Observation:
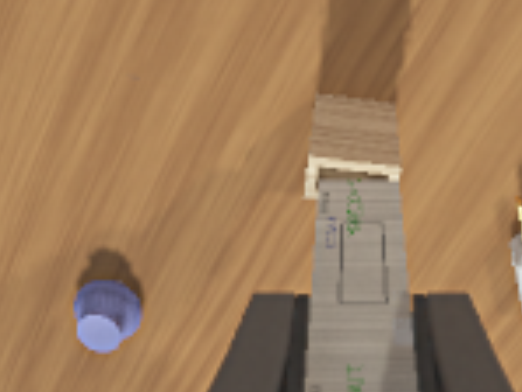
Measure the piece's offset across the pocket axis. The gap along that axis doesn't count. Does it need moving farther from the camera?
Yes.
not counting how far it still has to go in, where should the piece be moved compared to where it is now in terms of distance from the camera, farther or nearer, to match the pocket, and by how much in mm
farther, 12.2 mm
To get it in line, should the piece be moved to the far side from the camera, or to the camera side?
To the far side from the camera, 12.2 mm.
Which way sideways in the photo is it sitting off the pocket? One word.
right
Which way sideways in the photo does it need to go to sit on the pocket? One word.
left
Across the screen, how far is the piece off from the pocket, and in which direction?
1.7 mm to the right
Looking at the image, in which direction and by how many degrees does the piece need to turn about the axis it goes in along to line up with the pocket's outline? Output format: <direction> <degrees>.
clockwise 8
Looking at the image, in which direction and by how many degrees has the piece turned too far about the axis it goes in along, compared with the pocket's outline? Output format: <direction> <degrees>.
counterclockwise 8
